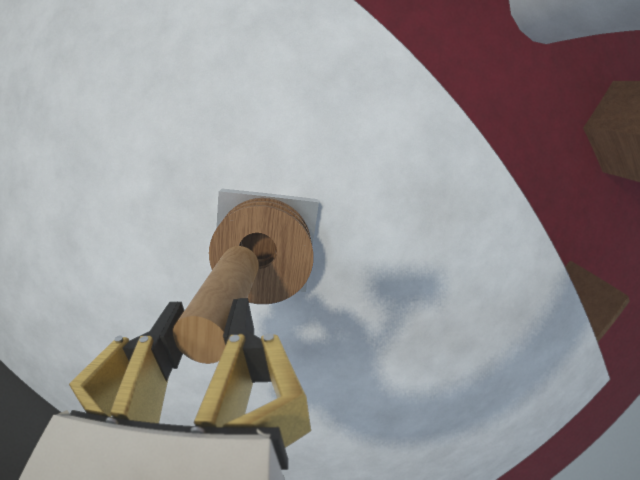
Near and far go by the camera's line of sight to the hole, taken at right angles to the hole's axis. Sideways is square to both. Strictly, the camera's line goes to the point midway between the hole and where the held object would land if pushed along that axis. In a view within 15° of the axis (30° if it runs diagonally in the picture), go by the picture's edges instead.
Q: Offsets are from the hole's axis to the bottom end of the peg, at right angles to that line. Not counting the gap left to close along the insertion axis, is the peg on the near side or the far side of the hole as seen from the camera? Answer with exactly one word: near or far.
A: far
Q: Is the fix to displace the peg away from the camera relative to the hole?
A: No
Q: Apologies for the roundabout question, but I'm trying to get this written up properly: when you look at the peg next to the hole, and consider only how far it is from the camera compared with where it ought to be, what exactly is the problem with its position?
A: It's too far from the camera
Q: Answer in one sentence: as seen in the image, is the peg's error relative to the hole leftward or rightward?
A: Its error is leftward.
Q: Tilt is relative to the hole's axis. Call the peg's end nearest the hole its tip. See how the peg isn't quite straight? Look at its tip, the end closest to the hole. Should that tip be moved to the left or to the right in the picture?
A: Left
